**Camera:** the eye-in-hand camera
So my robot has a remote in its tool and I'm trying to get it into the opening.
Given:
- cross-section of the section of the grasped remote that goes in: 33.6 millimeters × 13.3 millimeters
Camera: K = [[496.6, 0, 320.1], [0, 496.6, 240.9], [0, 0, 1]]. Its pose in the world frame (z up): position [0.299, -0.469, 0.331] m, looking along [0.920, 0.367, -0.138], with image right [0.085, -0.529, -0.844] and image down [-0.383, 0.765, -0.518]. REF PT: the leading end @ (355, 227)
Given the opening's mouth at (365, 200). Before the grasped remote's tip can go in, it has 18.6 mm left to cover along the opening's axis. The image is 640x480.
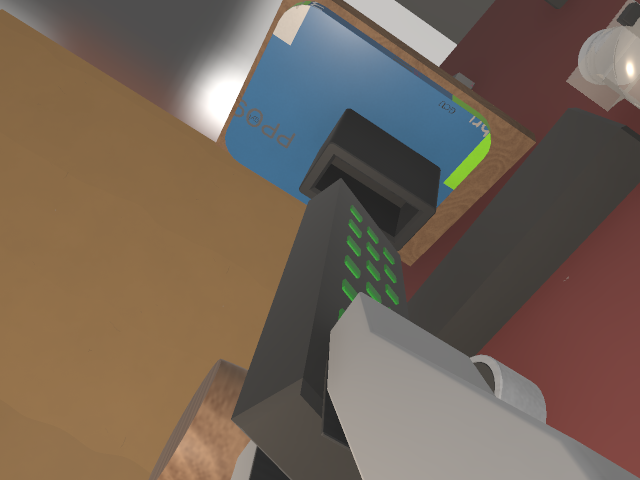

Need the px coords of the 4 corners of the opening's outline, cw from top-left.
(335, 158), (418, 212), (393, 239), (313, 189)

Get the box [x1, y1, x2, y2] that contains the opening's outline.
[313, 158, 418, 239]

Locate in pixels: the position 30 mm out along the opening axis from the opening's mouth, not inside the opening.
(349, 250)

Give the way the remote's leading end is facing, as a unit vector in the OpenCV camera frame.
[0.09, -0.39, 0.92]

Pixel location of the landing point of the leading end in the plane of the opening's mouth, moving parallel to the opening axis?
(364, 197)

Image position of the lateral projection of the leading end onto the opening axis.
(356, 230)

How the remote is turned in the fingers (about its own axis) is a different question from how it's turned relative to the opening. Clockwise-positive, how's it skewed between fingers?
+20°

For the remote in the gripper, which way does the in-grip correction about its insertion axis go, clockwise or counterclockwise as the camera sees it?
counterclockwise

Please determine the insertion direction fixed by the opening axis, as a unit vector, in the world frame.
[0.95, -0.30, 0.00]

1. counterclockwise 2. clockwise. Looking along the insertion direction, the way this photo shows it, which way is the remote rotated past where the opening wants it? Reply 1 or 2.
2

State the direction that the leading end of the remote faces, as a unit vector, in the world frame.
[1.00, -0.01, 0.00]

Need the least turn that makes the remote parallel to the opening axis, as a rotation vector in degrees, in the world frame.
[0, 0, -17]

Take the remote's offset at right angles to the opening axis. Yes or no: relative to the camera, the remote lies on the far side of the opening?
No

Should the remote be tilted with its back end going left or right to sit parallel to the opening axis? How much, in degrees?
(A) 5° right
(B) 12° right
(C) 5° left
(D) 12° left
C

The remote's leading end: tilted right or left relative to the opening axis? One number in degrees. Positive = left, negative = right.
5

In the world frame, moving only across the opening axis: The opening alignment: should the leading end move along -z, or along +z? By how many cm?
-z, 0.09 cm

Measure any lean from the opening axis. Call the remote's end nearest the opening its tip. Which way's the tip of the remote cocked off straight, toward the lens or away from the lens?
Away

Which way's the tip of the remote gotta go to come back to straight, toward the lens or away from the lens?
Toward
